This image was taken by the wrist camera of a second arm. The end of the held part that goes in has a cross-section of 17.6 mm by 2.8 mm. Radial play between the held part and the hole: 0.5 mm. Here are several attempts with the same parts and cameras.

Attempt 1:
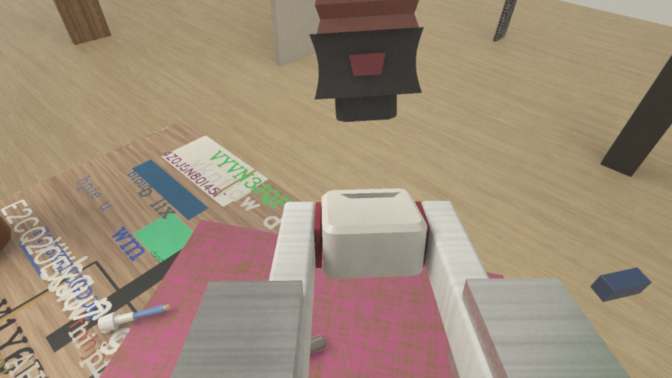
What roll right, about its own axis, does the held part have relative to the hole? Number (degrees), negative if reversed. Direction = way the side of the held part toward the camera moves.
-2.1
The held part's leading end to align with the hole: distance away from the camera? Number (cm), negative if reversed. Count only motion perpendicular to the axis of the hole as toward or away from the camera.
0.0
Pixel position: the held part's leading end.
(366, 119)
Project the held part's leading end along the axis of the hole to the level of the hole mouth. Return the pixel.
(365, 195)
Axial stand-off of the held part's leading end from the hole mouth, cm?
2.4 cm

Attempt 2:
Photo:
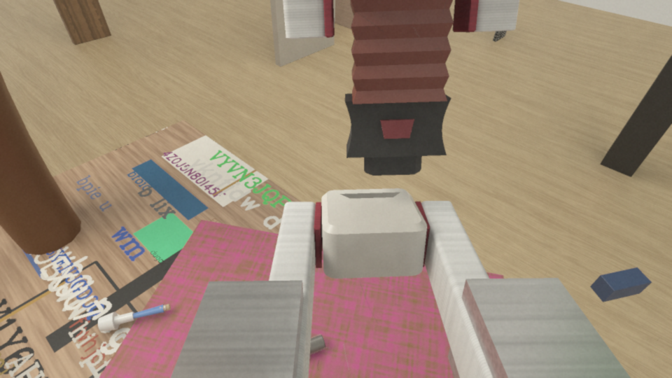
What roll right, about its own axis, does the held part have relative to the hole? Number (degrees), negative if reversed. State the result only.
-4.1
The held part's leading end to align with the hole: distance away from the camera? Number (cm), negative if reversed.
-0.1
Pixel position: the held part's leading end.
(393, 173)
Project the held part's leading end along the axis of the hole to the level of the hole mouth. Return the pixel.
(391, 194)
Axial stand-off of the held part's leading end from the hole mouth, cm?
0.7 cm

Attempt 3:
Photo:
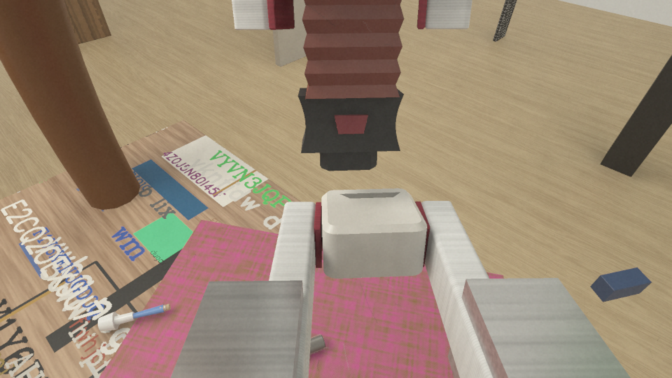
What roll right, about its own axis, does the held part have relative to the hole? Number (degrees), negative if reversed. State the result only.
0.3
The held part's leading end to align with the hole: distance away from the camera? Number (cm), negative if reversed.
-0.1
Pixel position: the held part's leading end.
(348, 169)
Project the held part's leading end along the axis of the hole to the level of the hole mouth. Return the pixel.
(348, 194)
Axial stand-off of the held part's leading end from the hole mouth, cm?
0.8 cm

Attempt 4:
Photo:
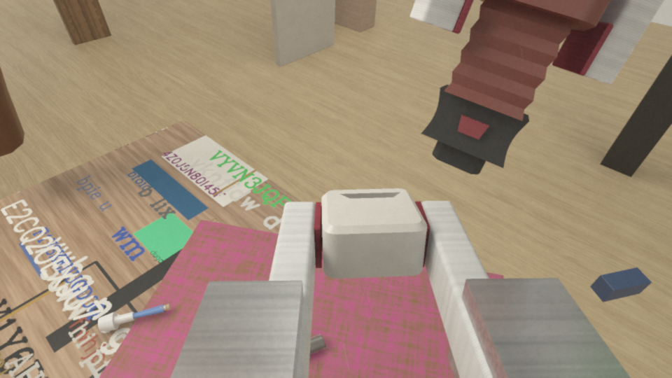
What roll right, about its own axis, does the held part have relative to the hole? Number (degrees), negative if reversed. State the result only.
-27.9
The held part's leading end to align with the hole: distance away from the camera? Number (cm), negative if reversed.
-2.2
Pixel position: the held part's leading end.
(454, 165)
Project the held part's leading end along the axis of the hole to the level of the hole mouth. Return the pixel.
(452, 175)
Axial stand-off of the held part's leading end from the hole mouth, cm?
0.4 cm
